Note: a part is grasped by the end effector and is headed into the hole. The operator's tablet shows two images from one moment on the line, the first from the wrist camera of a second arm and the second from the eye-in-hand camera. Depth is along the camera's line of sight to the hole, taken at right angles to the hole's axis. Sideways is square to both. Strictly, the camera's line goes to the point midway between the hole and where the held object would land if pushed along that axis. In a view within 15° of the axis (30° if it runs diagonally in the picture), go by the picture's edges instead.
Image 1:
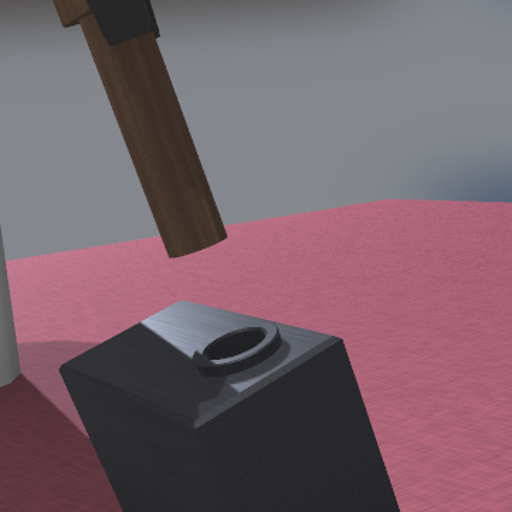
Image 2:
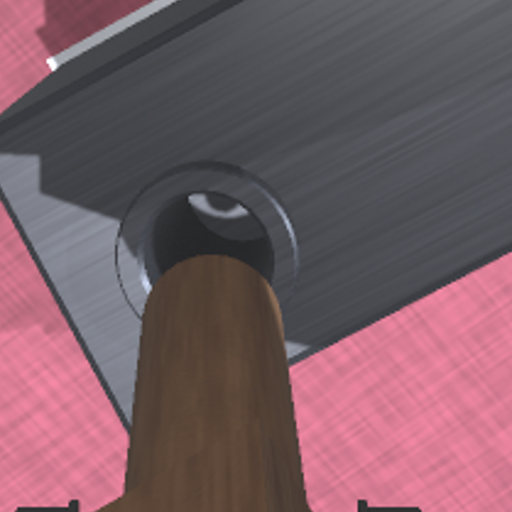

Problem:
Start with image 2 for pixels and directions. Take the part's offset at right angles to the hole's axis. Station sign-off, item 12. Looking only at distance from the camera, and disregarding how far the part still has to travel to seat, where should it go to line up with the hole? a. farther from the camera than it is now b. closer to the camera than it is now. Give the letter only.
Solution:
a

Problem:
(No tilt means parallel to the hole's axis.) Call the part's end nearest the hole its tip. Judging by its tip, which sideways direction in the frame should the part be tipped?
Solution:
Right

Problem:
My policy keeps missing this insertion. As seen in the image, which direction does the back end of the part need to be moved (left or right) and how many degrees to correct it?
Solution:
Left, 7 degrees

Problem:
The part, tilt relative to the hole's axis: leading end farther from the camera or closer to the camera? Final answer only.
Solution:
Farther

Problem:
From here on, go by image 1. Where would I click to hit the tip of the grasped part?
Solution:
[198, 247]

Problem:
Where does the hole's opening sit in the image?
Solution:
[234, 342]

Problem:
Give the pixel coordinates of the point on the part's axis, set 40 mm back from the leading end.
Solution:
[139, 89]

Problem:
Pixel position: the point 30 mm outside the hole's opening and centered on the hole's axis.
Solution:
[193, 234]

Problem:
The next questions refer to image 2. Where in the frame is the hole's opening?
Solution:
[205, 259]

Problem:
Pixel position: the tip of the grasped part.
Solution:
[211, 324]

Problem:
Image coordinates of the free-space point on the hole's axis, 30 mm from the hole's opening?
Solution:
[166, 339]

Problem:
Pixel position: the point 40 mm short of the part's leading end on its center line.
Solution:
[214, 472]

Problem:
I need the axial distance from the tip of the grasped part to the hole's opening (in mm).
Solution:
26 mm

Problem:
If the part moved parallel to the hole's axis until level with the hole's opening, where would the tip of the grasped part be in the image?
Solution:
[239, 258]

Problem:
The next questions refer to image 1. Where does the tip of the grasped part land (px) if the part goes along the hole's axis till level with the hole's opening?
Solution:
[232, 337]
